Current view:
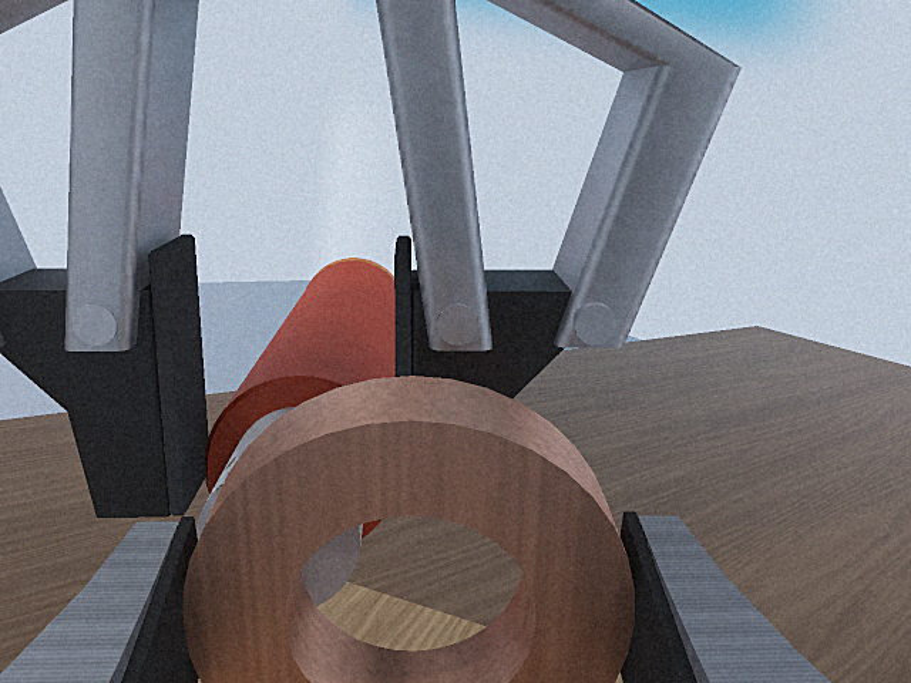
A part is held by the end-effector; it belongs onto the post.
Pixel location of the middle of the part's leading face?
(412, 560)
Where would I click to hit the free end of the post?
(278, 541)
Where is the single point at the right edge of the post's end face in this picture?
(359, 552)
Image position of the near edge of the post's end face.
(289, 466)
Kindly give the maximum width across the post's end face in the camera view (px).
165
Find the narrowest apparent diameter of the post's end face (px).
148
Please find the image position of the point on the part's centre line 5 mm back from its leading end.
(411, 590)
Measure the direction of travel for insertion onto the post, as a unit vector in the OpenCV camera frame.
[-0.05, -0.24, 0.97]
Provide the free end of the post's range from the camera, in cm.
9.4 cm
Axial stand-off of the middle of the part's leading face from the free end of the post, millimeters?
3.3 mm
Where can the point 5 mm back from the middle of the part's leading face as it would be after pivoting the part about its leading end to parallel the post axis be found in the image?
(412, 585)
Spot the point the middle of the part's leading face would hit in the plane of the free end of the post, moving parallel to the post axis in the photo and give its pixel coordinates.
(412, 545)
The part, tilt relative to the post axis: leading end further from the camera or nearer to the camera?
nearer
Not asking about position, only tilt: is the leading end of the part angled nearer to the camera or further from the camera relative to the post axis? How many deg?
7° nearer
